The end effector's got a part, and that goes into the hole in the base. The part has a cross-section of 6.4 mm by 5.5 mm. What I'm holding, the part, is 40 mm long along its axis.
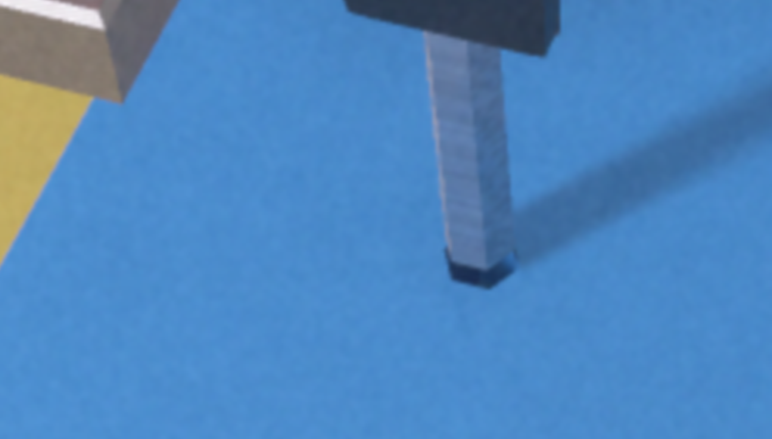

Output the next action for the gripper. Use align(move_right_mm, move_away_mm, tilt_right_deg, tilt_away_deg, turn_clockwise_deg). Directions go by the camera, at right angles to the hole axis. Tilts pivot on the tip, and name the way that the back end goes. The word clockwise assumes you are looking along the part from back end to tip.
align(0.0, 0.0, 0, 0, 0)
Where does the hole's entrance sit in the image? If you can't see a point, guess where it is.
[482, 258]
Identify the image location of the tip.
[480, 244]
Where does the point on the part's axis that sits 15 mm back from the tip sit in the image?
[469, 128]
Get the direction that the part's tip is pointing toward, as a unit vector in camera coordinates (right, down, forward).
[0.06, 0.55, 0.83]
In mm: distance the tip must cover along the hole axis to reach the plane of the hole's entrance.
2.0 mm
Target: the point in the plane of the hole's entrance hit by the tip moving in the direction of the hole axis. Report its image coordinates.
[481, 258]
